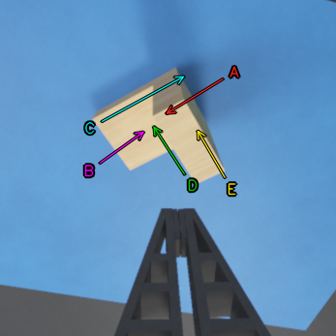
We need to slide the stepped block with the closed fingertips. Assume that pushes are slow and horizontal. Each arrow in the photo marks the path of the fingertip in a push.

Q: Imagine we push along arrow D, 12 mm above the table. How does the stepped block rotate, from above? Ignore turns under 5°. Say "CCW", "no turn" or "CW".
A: CW
